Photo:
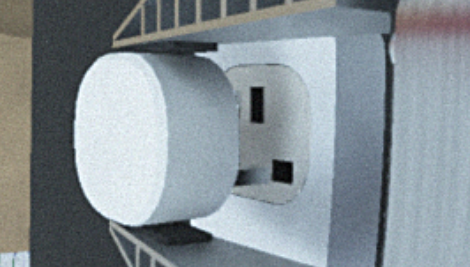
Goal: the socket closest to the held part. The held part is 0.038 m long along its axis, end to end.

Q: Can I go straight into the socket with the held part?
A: Yes. It's lined up and straight, so slide it straight in.
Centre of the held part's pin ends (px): (236, 133)
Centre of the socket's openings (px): (256, 132)
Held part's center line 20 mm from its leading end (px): (174, 135)
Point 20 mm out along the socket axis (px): (197, 134)
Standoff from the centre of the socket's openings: 7.2 mm
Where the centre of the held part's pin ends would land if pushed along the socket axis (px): (257, 132)
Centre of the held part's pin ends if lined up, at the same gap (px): (236, 133)
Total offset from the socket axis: 0.3 mm
